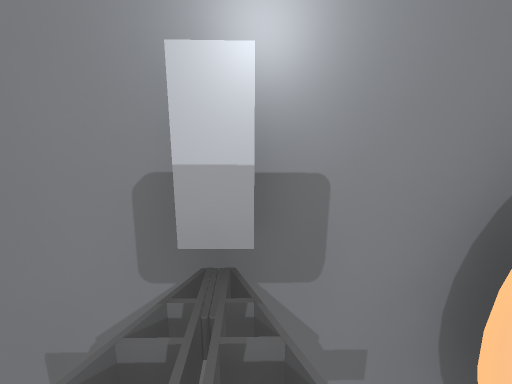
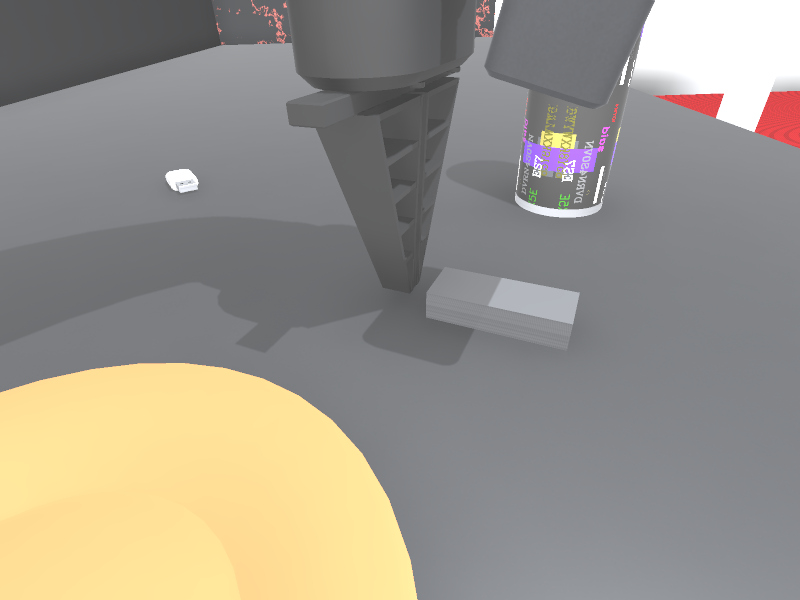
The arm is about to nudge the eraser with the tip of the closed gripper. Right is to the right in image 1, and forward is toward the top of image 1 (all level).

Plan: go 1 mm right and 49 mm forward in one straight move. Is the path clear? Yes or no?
No
